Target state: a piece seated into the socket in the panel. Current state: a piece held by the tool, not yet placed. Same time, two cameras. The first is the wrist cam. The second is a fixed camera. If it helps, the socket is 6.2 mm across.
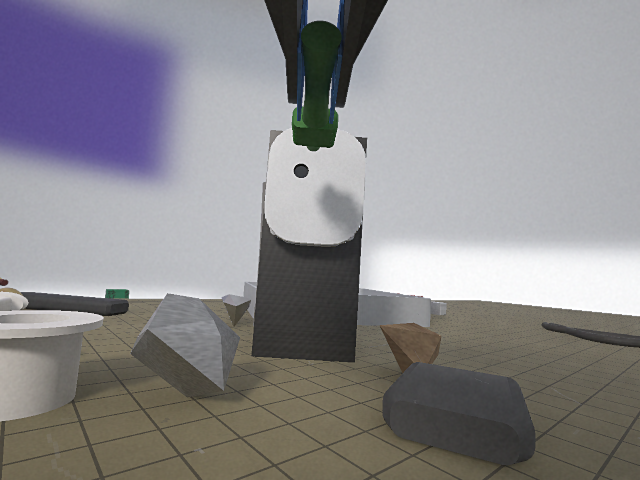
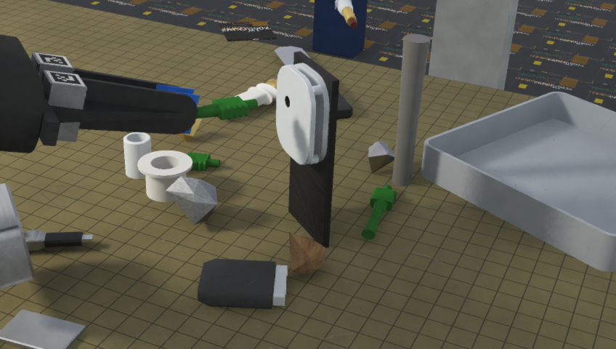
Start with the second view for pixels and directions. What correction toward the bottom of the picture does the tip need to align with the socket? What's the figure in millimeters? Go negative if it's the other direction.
1.6
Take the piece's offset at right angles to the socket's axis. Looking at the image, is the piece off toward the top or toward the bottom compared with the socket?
It's off toward the top of the image.
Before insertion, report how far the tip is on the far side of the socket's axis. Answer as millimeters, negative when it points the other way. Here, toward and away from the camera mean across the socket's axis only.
-5.8
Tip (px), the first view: [313, 144]
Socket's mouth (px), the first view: [301, 170]
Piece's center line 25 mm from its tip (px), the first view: [315, 114]
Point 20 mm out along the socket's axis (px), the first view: [300, 155]
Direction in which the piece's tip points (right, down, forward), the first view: [-0.04, 0.09, 0.99]
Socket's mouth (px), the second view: [287, 101]
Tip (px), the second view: [255, 103]
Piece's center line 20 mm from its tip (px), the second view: [221, 109]
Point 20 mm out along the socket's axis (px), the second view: [254, 106]
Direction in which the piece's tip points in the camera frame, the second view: [0.89, -0.18, 0.41]
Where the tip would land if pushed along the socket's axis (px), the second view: [291, 98]
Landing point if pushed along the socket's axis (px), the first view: [312, 162]
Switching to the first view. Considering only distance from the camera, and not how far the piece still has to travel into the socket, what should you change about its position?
Move it closer to the camera
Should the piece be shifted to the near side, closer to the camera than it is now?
Yes
